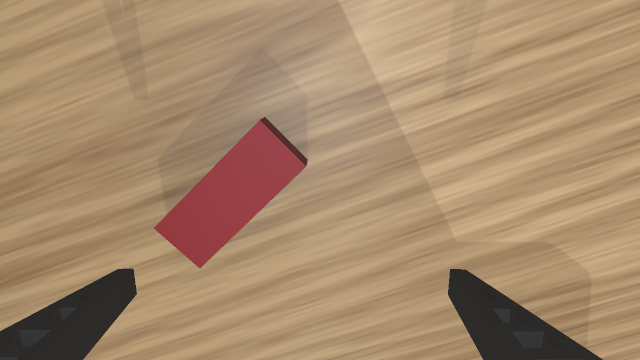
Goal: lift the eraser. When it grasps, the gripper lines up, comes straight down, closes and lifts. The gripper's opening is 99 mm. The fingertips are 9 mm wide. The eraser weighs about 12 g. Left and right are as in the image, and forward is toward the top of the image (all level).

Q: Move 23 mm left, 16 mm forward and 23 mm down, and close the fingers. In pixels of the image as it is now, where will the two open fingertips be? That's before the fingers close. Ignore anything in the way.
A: (98, 210) and (369, 211)

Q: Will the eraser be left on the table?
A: No.

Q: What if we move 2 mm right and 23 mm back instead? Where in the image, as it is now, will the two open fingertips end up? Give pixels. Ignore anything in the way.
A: (148, 343) and (447, 344)

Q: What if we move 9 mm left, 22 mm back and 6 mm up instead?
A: (106, 352) and (420, 353)

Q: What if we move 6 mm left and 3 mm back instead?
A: (116, 288) and (428, 289)
